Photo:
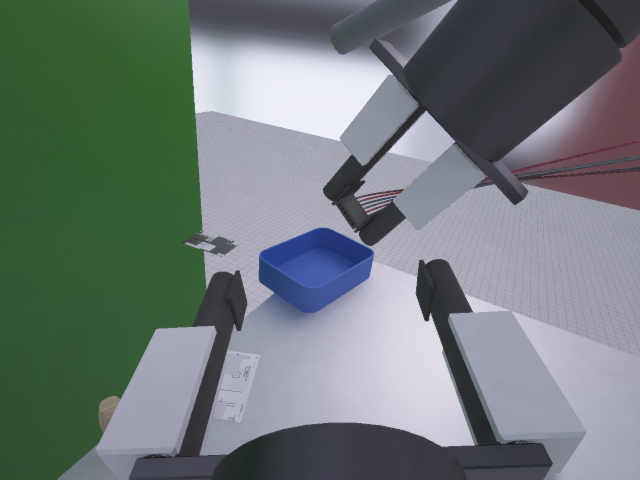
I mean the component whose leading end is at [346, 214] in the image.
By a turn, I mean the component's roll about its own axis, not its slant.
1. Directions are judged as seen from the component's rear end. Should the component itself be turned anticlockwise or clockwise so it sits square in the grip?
Clockwise
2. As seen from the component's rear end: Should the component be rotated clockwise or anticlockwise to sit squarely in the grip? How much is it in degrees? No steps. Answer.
Clockwise, 6°
